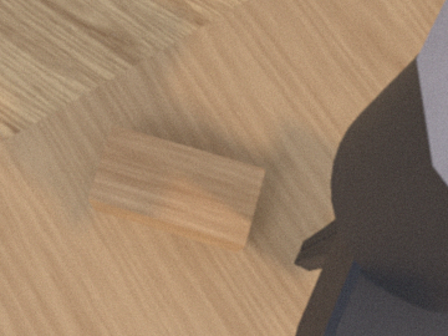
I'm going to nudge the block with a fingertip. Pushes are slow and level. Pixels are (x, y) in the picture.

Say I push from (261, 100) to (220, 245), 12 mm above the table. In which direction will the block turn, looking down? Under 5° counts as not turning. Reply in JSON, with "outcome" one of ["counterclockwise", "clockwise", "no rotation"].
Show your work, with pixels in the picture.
In the picture, it goes mostly down.
The center of mass is at (176, 190).
The push's line passes right of the center of mass.
Pushing down, right of the center of mass, turns it clockwise.
Answer: {"outcome": "clockwise"}
